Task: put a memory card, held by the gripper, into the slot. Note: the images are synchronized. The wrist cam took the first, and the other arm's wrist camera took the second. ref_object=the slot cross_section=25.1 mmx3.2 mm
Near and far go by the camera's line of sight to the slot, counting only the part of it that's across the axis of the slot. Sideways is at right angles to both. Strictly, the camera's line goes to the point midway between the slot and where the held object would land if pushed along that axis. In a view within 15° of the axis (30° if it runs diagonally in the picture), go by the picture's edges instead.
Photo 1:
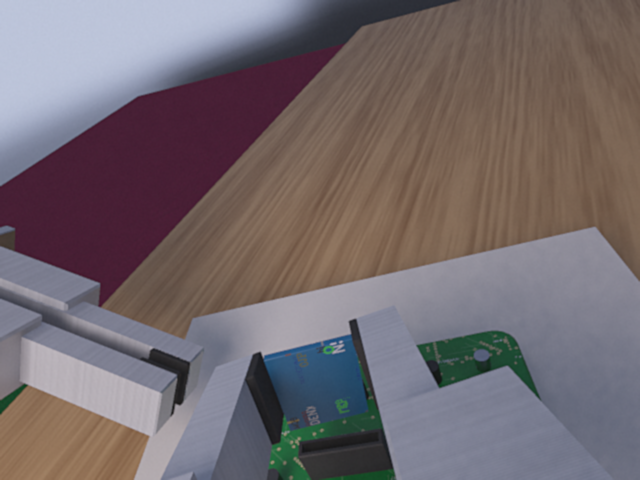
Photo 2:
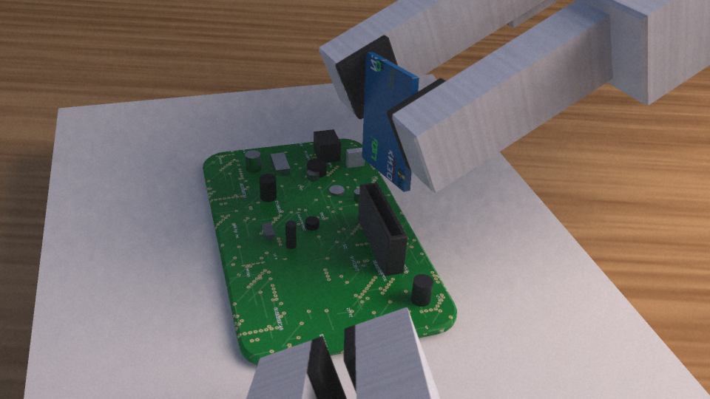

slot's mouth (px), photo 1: (339, 442)
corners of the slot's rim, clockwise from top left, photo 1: (302, 443), (378, 431), (378, 441), (301, 453)
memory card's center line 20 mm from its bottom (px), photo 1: (316, 376)
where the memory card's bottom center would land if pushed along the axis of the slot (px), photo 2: (381, 208)
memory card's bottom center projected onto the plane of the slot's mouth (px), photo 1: (340, 441)
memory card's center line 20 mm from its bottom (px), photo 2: (388, 107)
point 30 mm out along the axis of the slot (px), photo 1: (308, 381)
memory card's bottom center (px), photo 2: (384, 173)
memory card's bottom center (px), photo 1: (329, 418)
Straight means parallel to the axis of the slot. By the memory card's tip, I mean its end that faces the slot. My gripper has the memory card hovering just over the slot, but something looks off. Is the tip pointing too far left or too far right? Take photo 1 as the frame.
Too far left.
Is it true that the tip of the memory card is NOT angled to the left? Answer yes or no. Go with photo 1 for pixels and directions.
no
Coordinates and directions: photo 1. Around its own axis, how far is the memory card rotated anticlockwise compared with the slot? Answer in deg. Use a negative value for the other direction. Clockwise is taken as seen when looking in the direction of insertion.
10.5
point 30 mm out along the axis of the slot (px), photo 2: (390, 119)
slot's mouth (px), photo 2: (382, 208)
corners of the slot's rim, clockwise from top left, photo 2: (365, 185), (374, 184), (402, 234), (391, 236)
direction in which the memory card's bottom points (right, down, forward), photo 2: [-0.03, 0.88, 0.48]
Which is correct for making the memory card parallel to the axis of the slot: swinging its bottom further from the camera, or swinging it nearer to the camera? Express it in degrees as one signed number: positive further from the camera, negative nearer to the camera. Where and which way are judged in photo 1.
-4.5
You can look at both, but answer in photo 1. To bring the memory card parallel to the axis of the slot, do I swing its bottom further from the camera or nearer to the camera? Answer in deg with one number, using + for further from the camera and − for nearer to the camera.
-4.5
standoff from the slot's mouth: 12 mm
